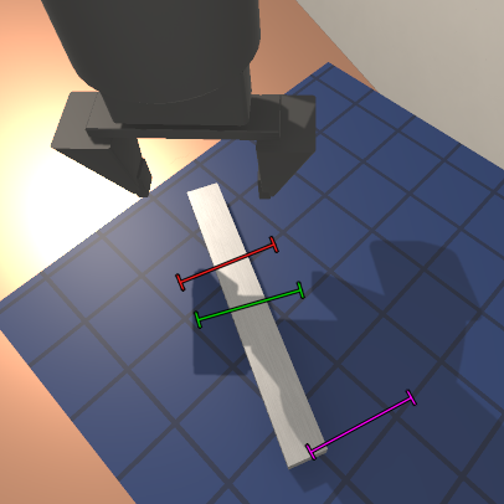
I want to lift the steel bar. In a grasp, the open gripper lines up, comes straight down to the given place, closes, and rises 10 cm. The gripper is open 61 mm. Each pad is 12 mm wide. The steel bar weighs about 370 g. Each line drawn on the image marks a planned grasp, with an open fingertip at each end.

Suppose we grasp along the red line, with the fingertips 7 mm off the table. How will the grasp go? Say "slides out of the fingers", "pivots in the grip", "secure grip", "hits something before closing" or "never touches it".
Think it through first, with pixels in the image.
Open fingertips: (180, 282) and (273, 244)
Way in: clear.
The fingers overlap it by 6 mm from their tips.
Width at the pads: 20 mm
Once gripped, the pads press on it head-on.
Weight: about 370 g
Center of mass: (248, 306), 31 mm horizontally from the middle of where it's gripped
The pads can hold that.
Answer: secure grip
